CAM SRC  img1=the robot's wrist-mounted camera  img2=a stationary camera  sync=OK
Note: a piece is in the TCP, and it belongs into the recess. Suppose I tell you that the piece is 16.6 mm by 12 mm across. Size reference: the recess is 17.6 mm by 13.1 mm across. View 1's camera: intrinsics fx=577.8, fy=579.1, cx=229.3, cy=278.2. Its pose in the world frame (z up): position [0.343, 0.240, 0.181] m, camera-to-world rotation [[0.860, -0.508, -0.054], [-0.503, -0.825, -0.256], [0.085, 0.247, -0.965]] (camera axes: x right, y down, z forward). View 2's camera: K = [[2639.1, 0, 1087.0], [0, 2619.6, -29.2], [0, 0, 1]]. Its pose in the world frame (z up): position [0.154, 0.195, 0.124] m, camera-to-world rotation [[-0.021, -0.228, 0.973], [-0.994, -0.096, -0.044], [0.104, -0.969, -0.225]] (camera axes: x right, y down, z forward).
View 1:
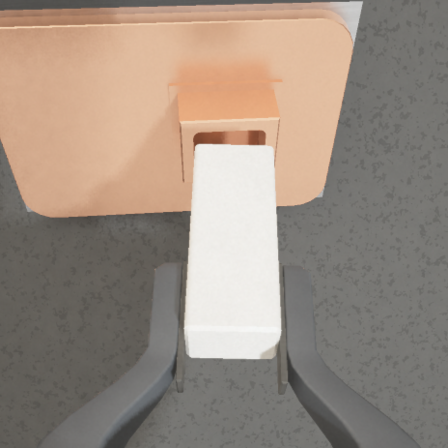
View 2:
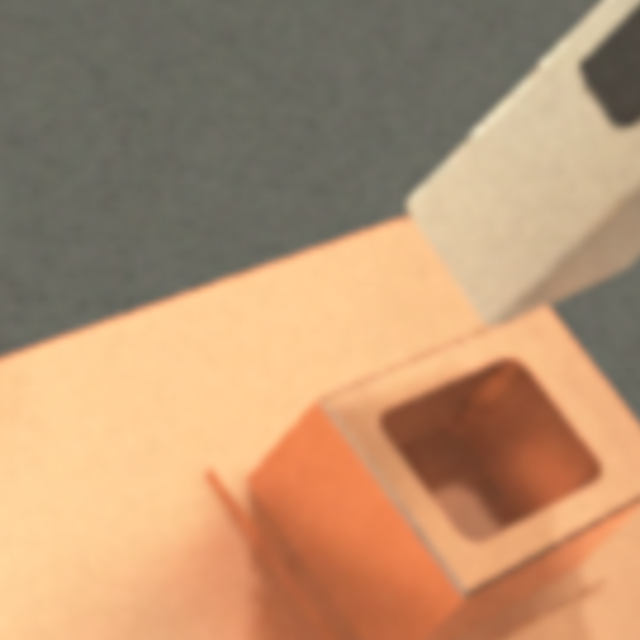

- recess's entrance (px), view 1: x=229, y=152
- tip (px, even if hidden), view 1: x=233, y=163
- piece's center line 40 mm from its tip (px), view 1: x=232, y=326
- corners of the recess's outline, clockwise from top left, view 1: x=193, y=132, x=266, y=129, x=262, y=170, x=194, y=173
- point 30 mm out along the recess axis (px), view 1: x=241, y=244
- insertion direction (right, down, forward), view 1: [-0.09, -0.79, 0.60]
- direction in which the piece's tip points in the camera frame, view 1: [0.01, -0.84, 0.54]
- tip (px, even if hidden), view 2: x=517, y=238
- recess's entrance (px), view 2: x=494, y=446
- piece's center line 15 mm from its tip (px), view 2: x=621, y=137
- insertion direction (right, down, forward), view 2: [-0.63, 0.64, 0.44]
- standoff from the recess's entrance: 15.2 mm
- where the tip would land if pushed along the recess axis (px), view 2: x=414, y=351
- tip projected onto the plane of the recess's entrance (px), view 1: x=227, y=119
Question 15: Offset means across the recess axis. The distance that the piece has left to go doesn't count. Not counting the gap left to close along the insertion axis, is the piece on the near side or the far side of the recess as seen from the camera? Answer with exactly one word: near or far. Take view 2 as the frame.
far
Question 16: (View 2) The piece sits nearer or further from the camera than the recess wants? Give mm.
Further, 2.2 mm.
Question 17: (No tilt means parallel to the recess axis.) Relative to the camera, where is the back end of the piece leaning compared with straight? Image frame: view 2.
Toward the camera
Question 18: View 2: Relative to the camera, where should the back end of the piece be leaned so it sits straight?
Away from the camera
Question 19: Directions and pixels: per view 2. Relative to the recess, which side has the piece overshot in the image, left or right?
Left
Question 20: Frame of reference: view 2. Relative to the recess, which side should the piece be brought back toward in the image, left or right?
Right
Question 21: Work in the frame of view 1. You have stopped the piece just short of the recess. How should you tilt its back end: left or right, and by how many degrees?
Right, 6°
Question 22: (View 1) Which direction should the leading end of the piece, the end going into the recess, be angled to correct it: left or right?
left
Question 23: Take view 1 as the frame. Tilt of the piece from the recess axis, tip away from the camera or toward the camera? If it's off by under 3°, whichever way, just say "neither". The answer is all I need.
toward
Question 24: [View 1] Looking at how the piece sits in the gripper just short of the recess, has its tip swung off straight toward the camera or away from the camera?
Its tip has swung 4° toward the camera.
